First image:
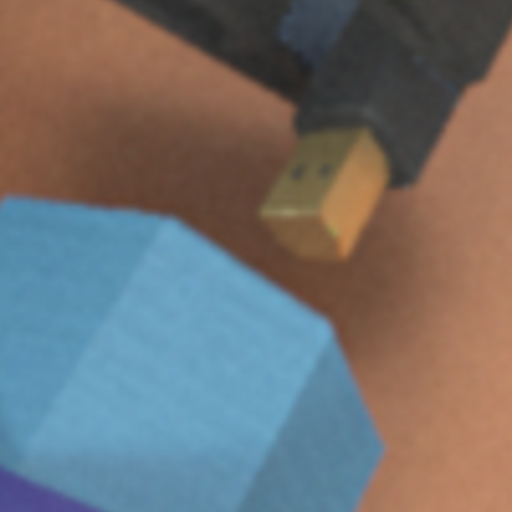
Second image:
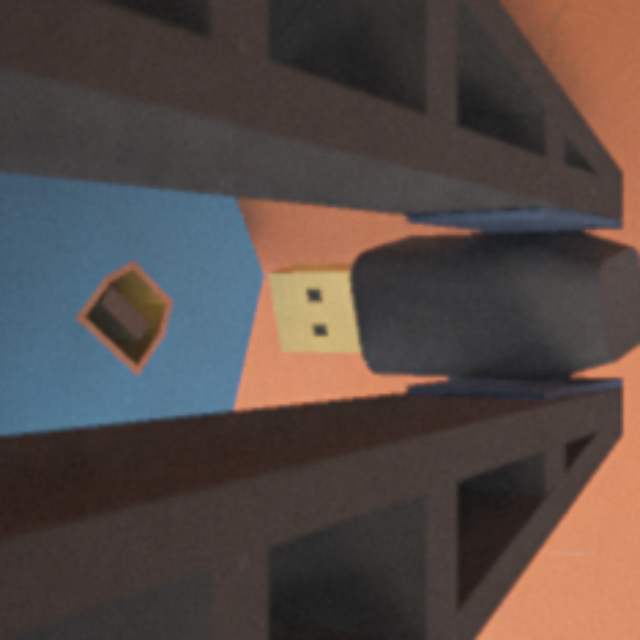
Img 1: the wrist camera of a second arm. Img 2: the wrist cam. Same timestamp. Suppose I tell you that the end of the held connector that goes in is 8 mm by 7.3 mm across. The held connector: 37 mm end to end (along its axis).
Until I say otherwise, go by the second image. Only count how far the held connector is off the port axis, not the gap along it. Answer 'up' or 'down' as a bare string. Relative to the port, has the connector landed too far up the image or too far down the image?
up
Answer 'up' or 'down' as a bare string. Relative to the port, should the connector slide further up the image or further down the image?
down
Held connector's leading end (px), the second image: [297, 303]
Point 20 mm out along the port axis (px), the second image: [270, 314]
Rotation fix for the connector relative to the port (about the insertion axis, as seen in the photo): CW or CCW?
CCW
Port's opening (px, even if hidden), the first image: [200, 352]
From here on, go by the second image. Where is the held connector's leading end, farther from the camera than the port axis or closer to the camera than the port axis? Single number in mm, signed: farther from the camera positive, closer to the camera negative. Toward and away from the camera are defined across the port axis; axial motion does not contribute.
4.5
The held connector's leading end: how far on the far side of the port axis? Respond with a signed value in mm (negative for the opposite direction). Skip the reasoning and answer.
4.5
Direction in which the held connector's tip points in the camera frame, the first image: [-0.40, 0.75, -0.52]
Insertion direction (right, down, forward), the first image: [-0.40, 0.75, -0.52]
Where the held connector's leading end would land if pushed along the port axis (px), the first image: [224, 382]
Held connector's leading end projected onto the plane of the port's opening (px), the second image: [164, 303]
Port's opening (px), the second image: [131, 313]
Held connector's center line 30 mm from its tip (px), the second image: [555, 303]
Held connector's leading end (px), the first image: [306, 236]
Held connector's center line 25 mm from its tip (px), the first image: [400, 68]
